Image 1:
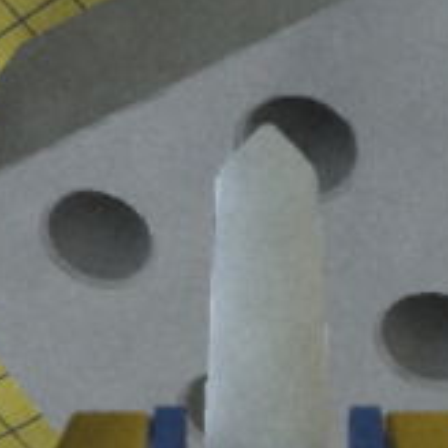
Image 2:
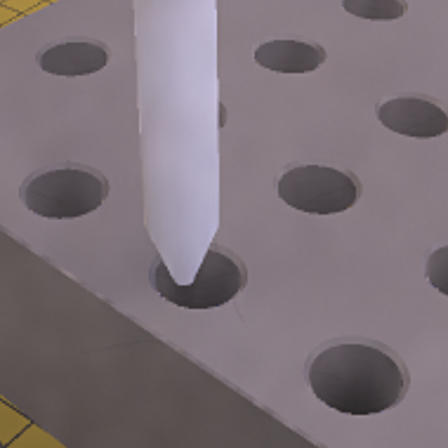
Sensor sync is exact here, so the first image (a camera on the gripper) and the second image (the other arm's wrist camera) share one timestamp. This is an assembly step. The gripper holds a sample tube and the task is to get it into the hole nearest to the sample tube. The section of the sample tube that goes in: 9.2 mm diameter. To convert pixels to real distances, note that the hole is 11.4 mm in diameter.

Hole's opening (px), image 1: [297, 149]
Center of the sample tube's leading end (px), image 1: [267, 134]
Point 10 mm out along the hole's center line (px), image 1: [274, 210]
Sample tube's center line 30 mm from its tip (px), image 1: [267, 353]
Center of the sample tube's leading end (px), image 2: [183, 280]
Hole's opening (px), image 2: [198, 273]
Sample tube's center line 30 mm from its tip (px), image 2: [176, 52]
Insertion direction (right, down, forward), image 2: [-0.02, 0.72, 0.69]
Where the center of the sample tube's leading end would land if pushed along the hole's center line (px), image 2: [183, 290]
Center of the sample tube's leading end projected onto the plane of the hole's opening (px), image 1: [271, 124]

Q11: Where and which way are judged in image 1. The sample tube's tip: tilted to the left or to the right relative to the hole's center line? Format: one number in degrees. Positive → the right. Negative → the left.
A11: -13

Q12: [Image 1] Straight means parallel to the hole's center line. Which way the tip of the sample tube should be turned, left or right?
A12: It should be turned to the right.

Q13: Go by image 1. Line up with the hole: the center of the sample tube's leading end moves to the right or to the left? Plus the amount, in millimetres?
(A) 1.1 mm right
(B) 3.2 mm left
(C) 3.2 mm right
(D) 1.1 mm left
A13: C

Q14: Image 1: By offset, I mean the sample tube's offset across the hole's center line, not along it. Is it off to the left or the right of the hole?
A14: left

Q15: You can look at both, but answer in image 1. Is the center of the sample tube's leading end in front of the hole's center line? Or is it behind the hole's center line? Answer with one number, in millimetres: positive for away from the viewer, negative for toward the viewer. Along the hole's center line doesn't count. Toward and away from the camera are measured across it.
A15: -1.6

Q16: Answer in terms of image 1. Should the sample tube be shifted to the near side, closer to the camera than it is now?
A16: No
